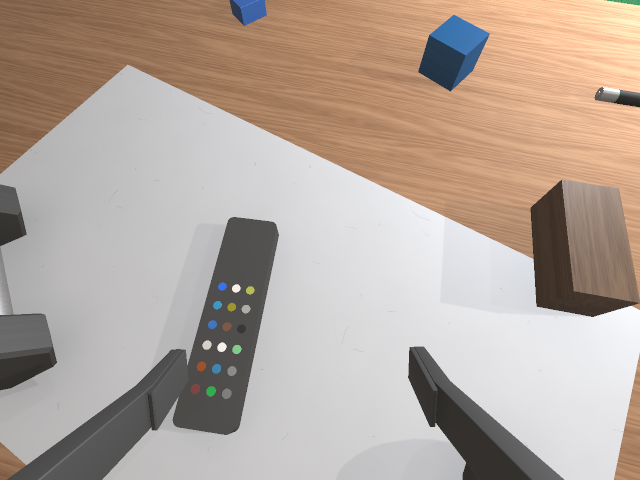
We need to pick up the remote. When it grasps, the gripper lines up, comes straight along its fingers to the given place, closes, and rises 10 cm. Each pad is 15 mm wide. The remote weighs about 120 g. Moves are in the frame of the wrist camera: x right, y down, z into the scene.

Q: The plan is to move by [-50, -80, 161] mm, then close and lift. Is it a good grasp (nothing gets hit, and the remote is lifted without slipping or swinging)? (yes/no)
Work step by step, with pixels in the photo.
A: Open fingertips: [200, 214] and [309, 212]
Their height above the table: 22 mm
Way in: clear.
The fingers overlap it by 1 mm from their tips.
They meet a corner or a slope.
That's too steep for friction to hold.
Answer: no
